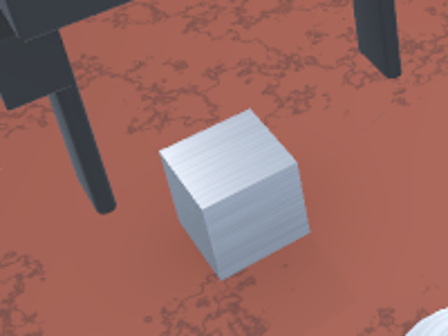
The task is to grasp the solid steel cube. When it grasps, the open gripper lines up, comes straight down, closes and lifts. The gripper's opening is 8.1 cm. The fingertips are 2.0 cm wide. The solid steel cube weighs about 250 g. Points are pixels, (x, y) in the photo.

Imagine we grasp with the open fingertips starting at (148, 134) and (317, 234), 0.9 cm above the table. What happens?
It's held firmly, and lifts cleanly.
